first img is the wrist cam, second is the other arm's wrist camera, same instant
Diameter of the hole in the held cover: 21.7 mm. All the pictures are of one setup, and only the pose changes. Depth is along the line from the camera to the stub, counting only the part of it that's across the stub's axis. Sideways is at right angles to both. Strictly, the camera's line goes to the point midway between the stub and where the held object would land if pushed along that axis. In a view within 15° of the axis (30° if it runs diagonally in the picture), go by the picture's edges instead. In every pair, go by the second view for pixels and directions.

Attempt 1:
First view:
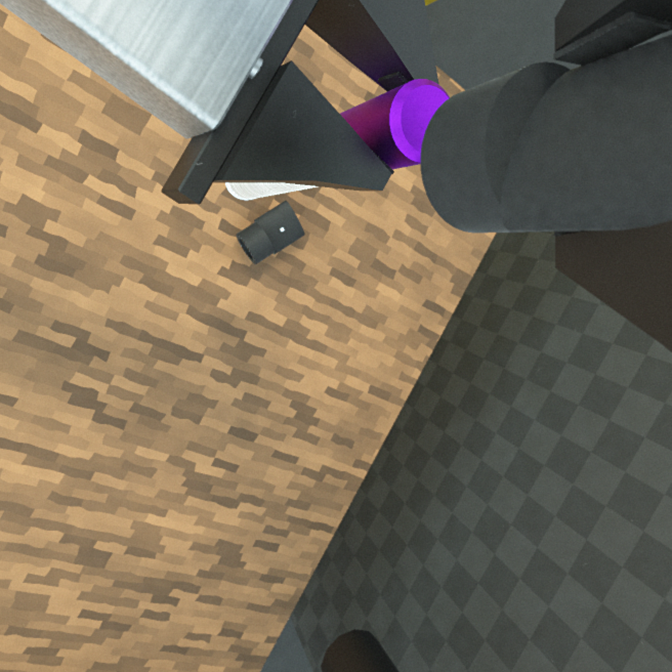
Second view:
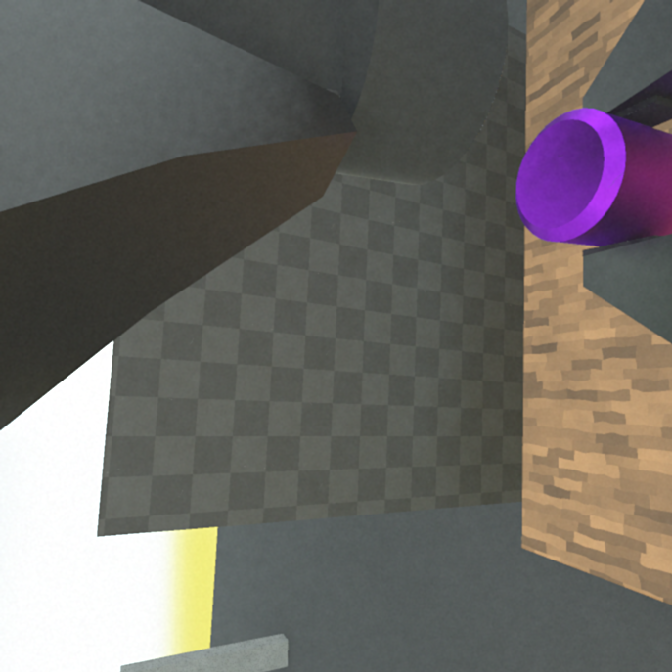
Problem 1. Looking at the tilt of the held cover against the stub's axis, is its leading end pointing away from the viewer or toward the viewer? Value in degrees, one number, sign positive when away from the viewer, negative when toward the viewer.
1

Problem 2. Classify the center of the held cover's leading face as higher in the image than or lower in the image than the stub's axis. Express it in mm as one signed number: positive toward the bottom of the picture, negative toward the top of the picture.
-8.8

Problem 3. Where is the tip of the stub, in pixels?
(556, 175)

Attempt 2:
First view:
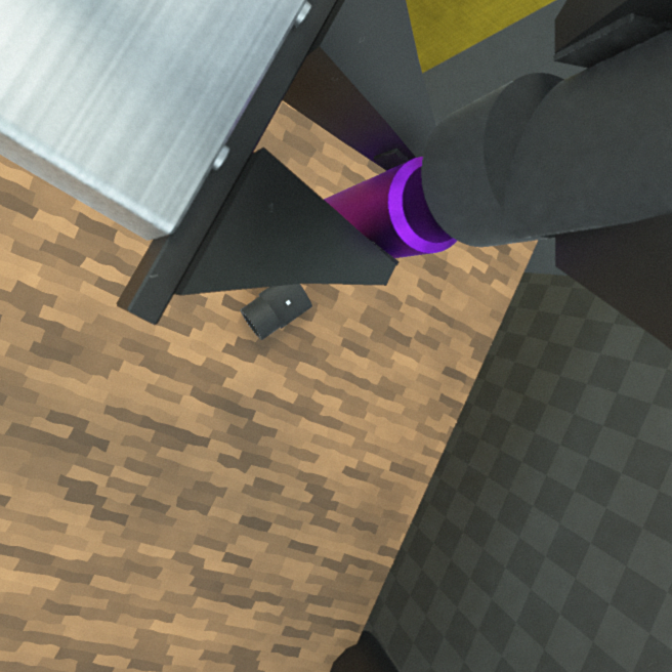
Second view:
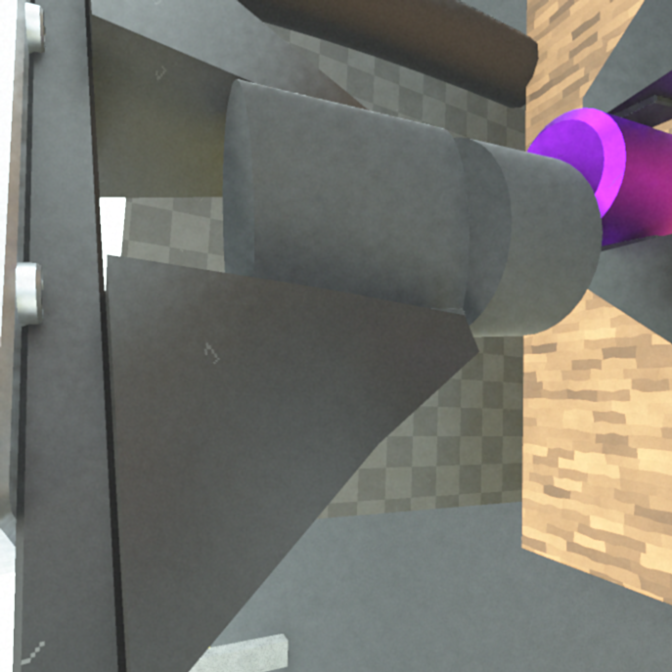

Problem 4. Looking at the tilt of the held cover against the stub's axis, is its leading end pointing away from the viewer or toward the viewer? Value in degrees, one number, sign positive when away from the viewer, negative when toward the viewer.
0

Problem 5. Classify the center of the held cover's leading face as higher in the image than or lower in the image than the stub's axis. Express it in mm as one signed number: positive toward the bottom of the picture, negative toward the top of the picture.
12.6

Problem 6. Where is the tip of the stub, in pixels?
(556, 175)

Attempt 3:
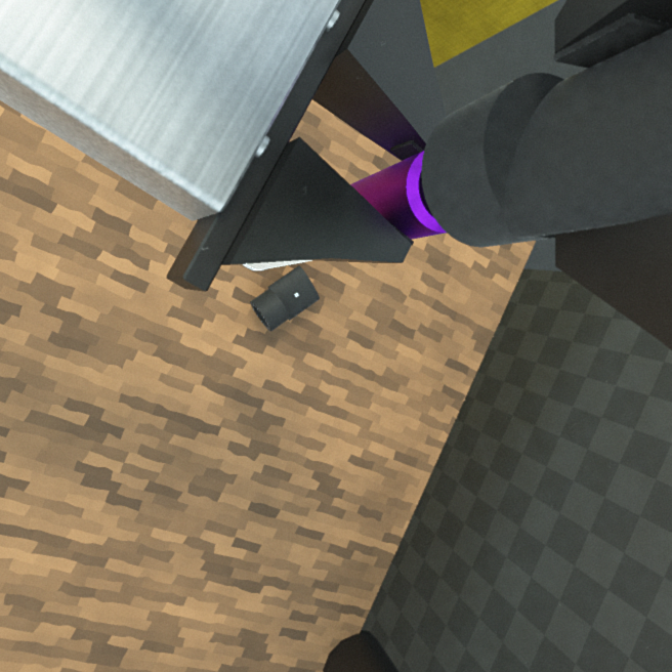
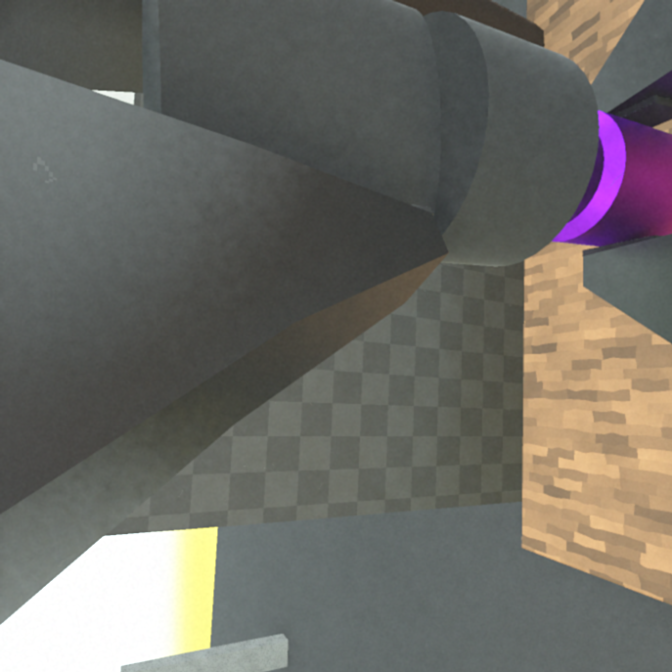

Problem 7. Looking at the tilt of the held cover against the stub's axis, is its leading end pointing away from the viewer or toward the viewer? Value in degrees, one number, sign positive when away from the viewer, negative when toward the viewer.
0

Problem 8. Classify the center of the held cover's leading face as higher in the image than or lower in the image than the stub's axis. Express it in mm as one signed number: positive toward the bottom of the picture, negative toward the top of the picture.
0.0

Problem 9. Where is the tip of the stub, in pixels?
(556, 175)

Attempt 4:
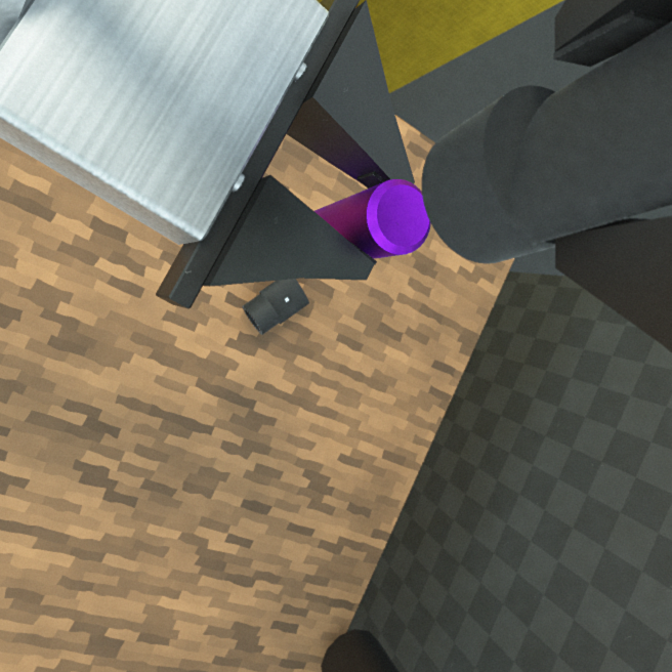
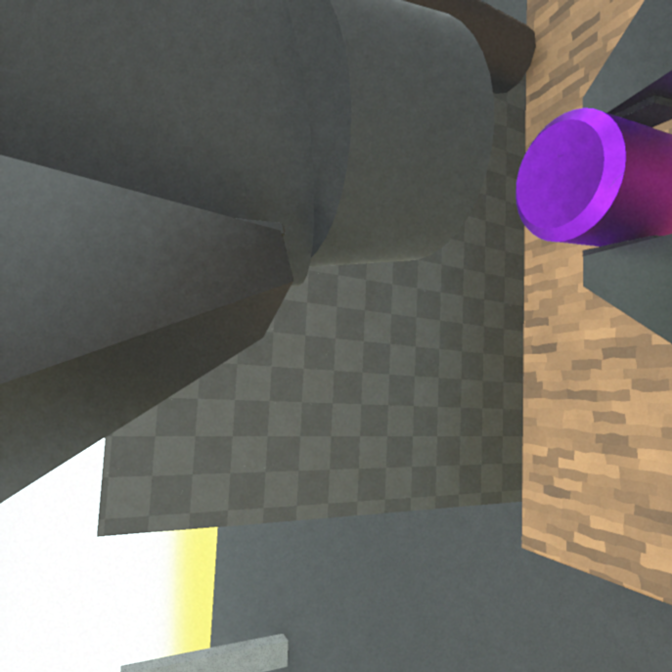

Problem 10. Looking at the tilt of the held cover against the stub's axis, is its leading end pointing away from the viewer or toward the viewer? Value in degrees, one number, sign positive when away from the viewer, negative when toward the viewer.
6

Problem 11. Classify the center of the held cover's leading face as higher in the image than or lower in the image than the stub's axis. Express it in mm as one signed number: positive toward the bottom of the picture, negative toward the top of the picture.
0.2

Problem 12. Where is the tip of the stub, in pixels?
(556, 175)

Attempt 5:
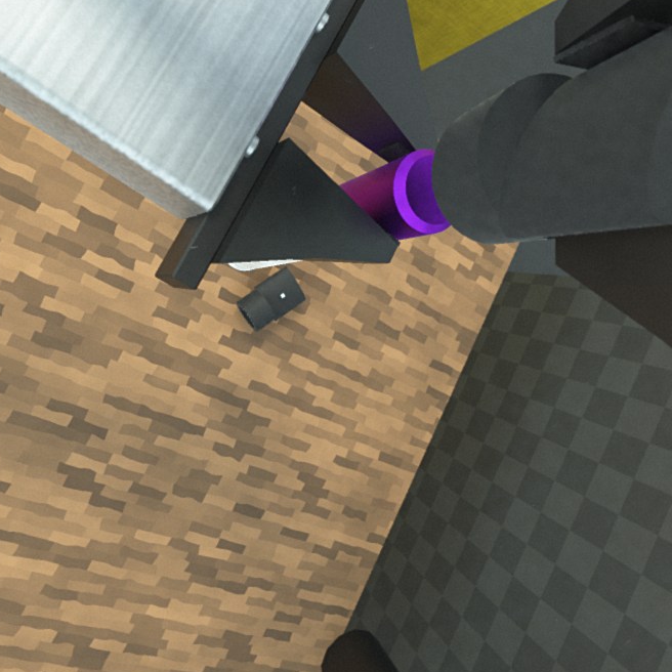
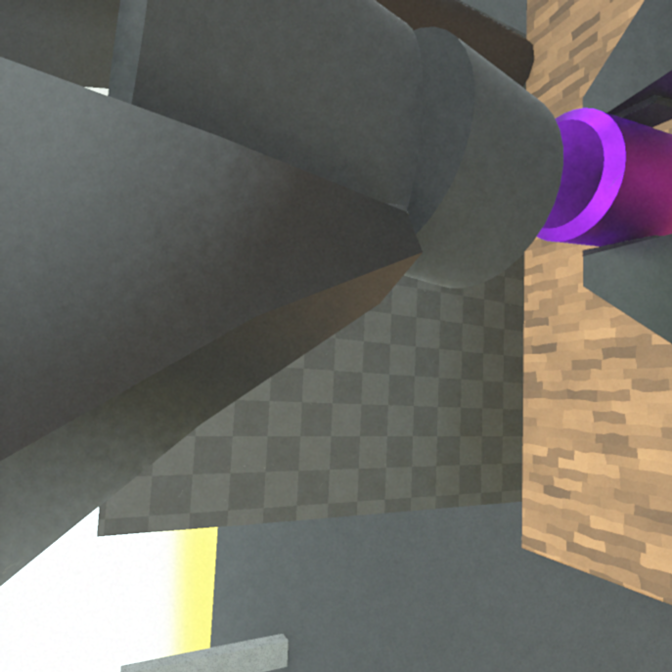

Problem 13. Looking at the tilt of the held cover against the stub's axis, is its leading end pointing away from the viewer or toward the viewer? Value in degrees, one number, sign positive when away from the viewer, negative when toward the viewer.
5

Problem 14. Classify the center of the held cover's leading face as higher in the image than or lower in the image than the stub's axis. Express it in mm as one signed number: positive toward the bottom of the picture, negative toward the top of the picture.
4.9

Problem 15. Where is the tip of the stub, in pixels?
(556, 175)
